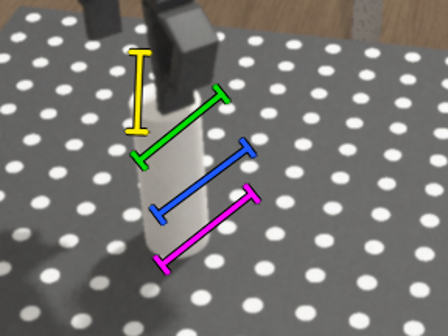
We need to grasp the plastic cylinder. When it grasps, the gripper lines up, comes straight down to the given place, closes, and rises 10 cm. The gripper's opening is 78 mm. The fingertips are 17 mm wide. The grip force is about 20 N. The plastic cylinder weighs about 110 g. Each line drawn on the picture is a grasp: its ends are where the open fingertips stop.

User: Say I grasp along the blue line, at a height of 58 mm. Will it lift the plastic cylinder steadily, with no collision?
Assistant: No
